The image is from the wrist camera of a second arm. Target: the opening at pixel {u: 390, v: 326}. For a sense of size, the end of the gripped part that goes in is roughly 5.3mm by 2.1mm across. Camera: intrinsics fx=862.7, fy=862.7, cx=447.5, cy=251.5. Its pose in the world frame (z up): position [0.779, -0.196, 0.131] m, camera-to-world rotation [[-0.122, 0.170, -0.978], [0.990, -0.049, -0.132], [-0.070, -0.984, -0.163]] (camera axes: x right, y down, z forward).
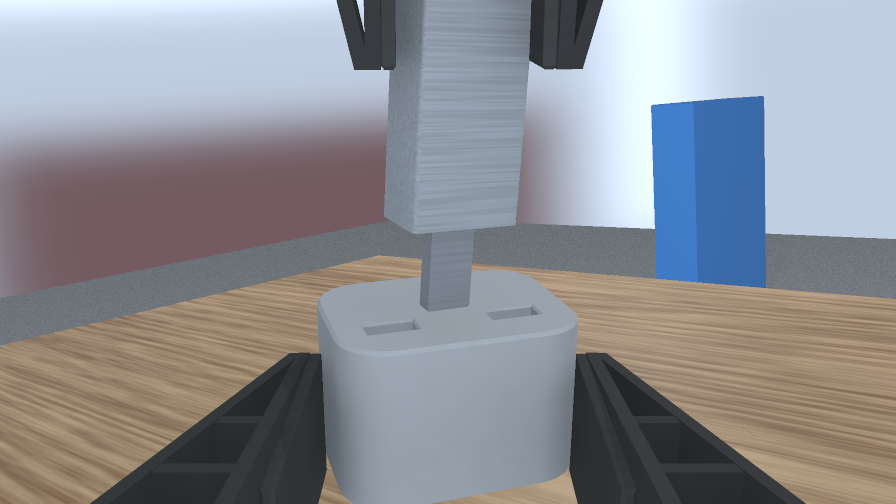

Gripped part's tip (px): (444, 306)
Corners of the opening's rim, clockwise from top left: (362, 325), (412, 319), (419, 328), (368, 334)
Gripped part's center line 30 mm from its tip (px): (461, 37)
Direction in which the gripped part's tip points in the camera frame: [-0.06, 0.96, 0.29]
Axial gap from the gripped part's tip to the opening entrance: 3 mm
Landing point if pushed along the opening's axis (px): (444, 330)
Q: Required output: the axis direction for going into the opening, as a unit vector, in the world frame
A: [-0.14, -0.09, -0.99]
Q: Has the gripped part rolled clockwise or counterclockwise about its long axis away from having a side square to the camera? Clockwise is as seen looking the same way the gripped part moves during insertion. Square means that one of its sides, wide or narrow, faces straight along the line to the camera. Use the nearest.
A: Counterclockwise
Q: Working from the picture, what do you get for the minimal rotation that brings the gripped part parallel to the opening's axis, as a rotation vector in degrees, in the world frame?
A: [3, 2, -1]
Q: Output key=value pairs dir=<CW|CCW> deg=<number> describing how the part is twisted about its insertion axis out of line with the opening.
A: dir=CCW deg=9.9
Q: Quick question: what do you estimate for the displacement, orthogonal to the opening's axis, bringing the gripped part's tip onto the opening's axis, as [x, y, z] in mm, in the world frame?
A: [-0.2, -6.3, 0.6]
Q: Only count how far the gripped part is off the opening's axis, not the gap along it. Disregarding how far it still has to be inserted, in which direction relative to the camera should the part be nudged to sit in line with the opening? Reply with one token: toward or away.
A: away
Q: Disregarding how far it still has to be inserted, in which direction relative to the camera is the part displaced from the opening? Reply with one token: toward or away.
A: toward
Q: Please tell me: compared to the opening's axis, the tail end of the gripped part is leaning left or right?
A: Right
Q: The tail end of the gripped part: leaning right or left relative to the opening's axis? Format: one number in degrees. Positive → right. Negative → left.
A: 3.1
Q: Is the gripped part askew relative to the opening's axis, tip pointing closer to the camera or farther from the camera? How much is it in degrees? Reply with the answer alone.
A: Closer, 1.1°
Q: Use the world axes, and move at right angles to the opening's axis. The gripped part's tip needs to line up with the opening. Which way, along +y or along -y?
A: -y
